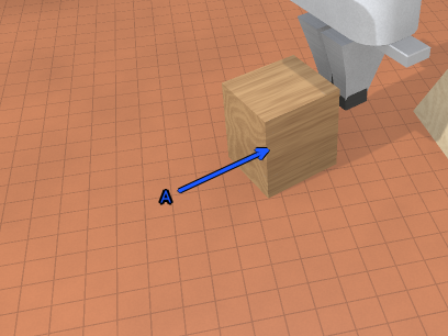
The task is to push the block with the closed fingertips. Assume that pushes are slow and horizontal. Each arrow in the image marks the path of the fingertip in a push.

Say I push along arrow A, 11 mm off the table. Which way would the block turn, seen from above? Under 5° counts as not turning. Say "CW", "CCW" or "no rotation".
no rotation
